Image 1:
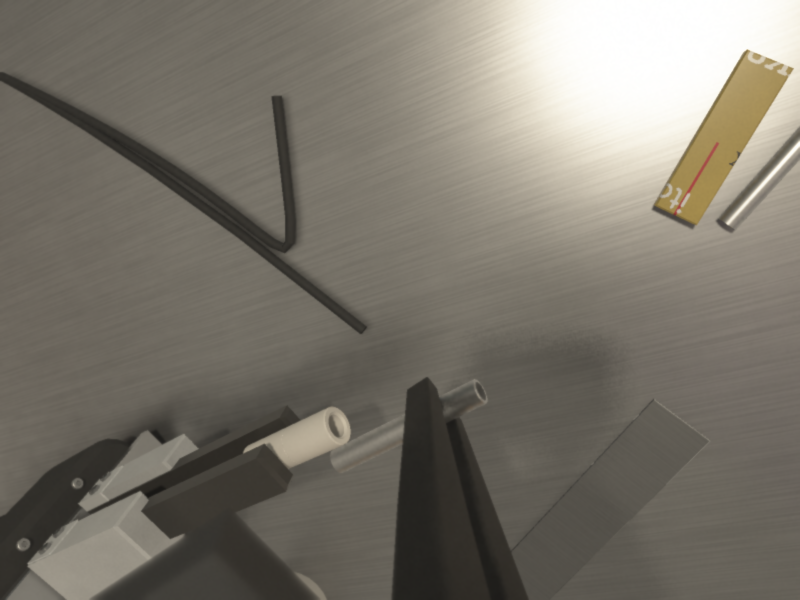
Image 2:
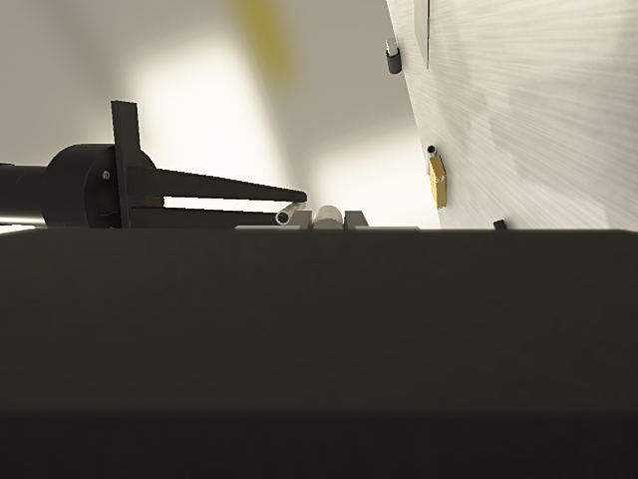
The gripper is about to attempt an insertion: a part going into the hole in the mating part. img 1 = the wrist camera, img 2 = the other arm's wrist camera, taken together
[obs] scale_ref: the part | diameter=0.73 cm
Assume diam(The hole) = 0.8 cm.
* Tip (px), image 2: (283, 217)
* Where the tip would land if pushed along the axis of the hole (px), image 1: (314, 471)
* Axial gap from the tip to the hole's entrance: 9.7 mm
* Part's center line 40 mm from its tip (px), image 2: (297, 206)
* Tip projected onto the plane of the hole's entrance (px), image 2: (280, 220)
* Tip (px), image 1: (338, 461)
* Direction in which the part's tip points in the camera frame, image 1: [-0.81, 0.47, 0.34]
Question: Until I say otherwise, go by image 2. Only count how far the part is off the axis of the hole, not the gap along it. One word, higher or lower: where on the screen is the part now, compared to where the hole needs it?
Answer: lower
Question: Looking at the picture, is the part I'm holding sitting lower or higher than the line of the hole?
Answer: lower
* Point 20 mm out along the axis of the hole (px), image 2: (328, 213)
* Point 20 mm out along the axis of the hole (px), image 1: (384, 404)
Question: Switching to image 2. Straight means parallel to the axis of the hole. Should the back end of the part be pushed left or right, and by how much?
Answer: Left, 6°
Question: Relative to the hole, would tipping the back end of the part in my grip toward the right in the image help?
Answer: No
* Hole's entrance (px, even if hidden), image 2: (328, 219)
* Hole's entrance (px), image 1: (337, 425)
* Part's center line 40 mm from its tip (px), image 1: (451, 405)
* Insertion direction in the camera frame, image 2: [0.00, 0.20, -0.98]
